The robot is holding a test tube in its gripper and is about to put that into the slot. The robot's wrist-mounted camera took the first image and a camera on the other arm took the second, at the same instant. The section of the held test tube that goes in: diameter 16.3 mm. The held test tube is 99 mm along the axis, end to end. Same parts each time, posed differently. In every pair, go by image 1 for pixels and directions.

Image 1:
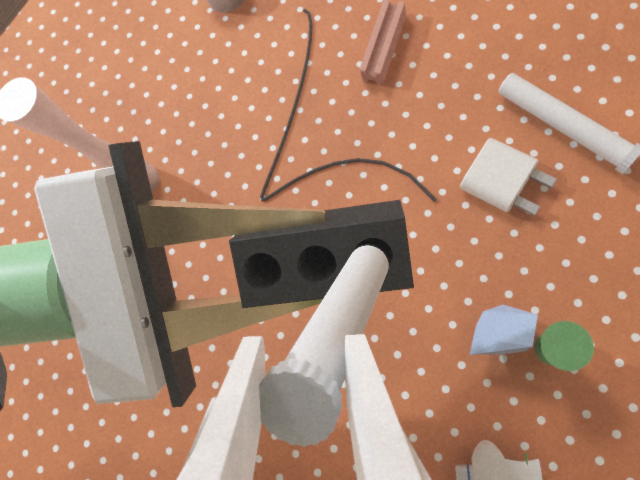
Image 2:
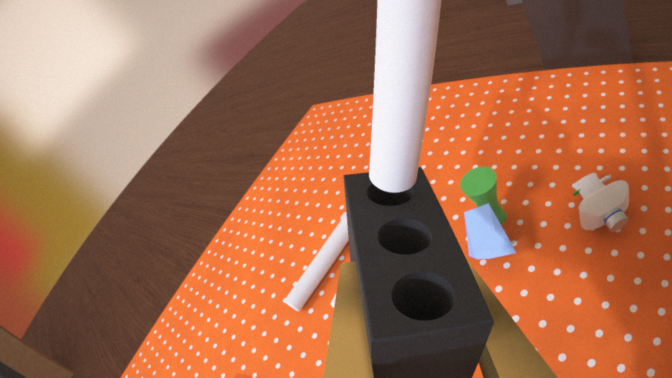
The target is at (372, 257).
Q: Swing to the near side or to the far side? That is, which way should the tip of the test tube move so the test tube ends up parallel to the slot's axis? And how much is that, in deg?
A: 5° to the far side
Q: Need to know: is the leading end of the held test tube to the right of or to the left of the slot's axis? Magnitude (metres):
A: 0.0015 m left
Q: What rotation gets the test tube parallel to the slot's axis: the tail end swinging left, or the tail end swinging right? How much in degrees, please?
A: 9° right
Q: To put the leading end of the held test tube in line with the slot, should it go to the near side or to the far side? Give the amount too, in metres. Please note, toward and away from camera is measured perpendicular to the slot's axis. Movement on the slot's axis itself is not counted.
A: 0.0009 m to the near side

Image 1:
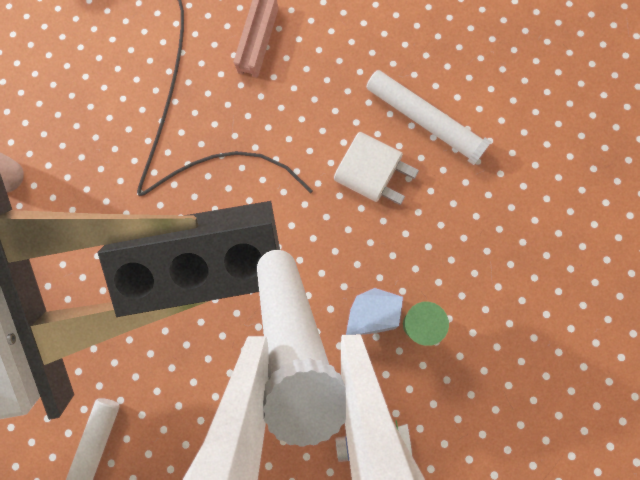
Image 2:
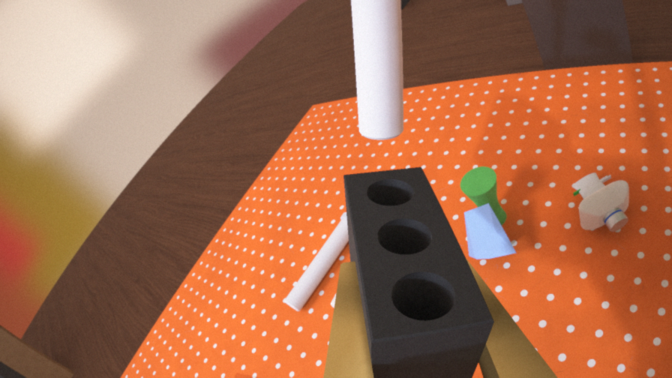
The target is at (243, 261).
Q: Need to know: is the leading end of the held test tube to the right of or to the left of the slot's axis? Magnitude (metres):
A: 0.0143 m right
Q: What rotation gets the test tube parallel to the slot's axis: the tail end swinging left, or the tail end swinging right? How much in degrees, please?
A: 3° left
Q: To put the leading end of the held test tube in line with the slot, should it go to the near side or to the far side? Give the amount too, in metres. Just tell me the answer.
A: 0.0037 m to the far side
